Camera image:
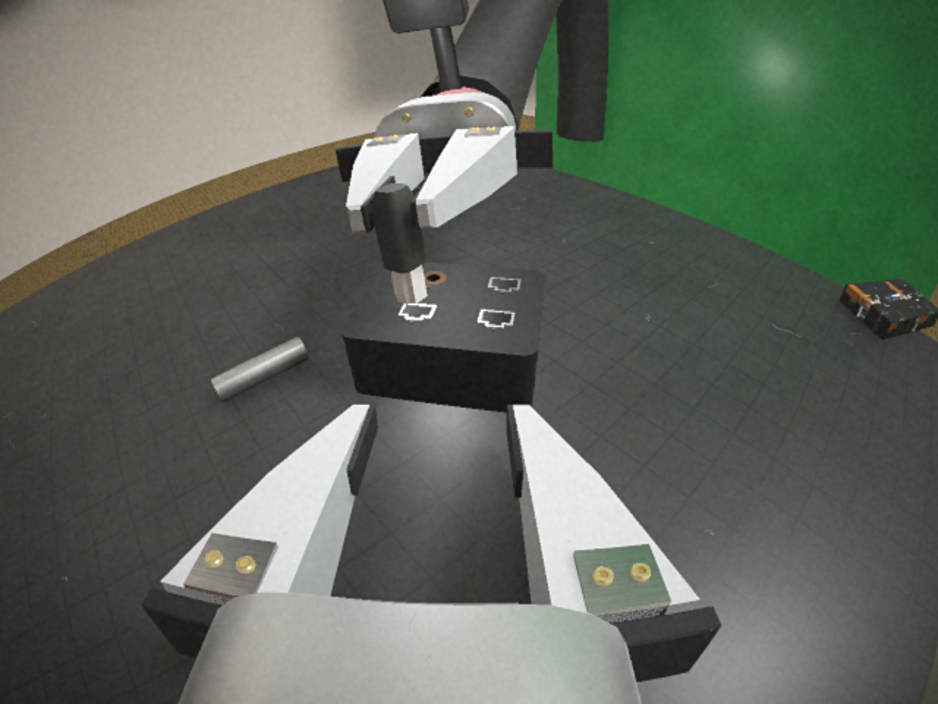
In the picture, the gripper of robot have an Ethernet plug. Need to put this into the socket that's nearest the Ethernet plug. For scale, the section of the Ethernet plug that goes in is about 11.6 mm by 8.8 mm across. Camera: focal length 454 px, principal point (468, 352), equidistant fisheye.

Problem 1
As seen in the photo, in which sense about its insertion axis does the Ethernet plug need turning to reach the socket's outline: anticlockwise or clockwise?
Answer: anticlockwise
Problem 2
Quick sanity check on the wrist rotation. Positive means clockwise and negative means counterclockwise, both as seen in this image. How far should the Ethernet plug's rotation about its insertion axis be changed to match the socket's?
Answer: -26°
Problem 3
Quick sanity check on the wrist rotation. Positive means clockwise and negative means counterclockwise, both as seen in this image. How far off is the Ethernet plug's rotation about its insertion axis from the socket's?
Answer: 26°
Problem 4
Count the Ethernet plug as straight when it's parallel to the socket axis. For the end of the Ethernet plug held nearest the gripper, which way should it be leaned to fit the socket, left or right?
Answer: right
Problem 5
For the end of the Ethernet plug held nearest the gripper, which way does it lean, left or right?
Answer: left
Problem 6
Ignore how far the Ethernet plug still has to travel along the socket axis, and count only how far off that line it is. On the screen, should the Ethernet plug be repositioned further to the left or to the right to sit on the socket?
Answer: It should be repositioned further to the right.
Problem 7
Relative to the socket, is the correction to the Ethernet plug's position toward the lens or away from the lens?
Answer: Away from the lens
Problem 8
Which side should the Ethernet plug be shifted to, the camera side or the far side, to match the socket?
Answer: The far side, 3 mm.
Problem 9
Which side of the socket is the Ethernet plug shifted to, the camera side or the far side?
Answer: The camera side, 3 mm.
